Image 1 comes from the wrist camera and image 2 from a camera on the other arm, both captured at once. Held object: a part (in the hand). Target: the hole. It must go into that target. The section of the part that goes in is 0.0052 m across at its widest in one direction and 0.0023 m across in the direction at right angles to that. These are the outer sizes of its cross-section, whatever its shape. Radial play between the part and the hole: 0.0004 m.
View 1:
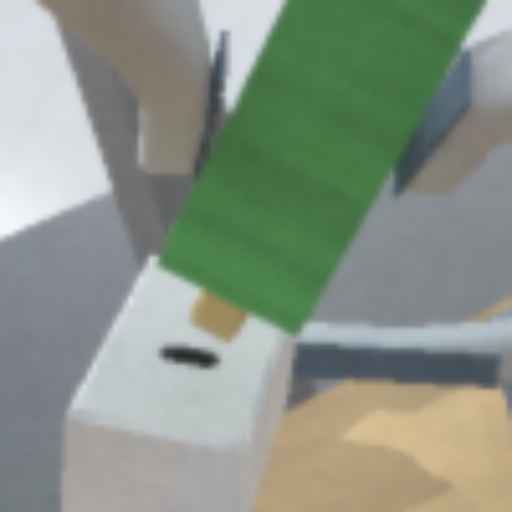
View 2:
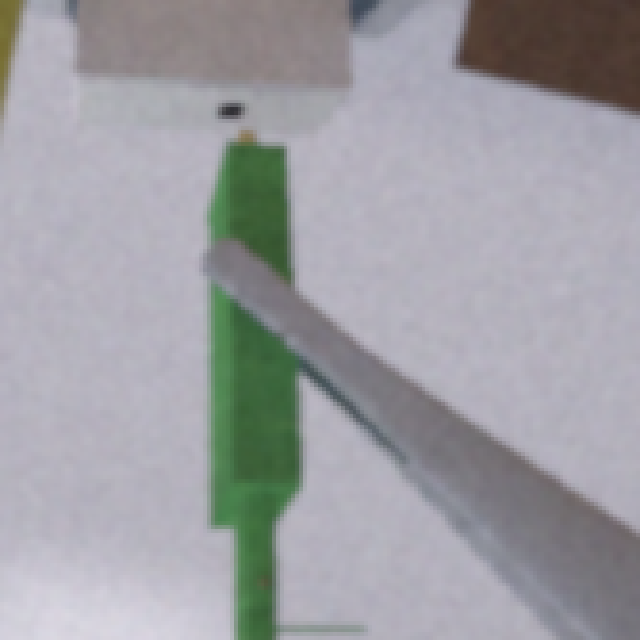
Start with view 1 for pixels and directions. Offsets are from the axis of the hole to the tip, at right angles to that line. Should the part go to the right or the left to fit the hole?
It should go to the left.

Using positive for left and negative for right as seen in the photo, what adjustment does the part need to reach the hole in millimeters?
+2 mm

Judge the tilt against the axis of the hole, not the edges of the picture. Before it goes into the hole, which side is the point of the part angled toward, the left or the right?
It's angled toward the left.

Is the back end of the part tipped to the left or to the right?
right

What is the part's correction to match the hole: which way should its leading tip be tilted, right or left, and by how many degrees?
Right, 18 degrees

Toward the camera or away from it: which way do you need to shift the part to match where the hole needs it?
Away

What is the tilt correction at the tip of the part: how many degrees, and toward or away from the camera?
2° toward the camera

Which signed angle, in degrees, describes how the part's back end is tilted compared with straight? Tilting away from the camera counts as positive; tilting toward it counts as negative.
-2°

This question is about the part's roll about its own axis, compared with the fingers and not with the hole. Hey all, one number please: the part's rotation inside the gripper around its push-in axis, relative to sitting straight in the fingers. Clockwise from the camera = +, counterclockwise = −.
15°

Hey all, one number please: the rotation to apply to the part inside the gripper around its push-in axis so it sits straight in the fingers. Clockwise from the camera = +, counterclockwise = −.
-15°

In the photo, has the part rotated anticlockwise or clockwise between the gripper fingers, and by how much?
It has rotated 15° clockwise between the fingers.
